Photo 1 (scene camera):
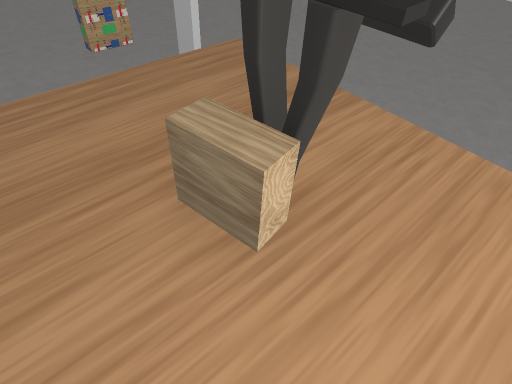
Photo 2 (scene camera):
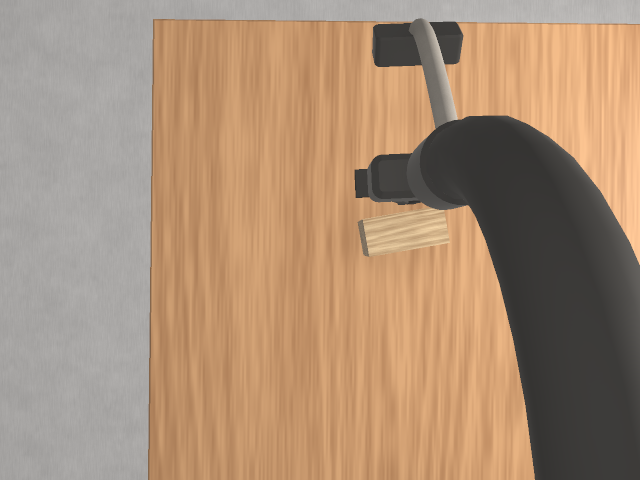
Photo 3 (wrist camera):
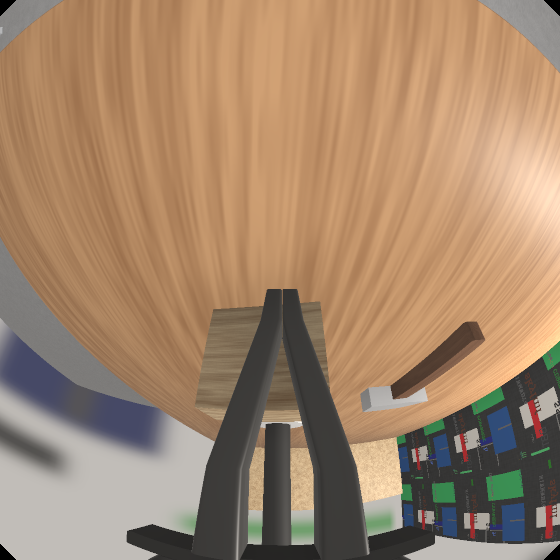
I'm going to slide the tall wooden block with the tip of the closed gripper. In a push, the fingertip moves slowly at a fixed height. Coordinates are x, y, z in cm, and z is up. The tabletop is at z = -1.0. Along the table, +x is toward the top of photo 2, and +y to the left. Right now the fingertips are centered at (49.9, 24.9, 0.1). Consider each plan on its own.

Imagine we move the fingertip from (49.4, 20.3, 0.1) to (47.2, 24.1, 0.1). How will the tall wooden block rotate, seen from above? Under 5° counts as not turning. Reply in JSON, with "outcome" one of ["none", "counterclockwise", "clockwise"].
{"outcome": "none"}

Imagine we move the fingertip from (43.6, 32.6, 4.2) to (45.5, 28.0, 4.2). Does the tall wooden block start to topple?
No

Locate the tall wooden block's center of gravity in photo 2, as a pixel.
(400, 231)

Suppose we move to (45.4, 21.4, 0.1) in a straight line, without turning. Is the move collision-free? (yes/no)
no

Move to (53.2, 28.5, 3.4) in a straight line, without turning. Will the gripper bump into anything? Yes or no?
No

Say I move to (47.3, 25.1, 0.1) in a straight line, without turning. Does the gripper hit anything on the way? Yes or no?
Yes
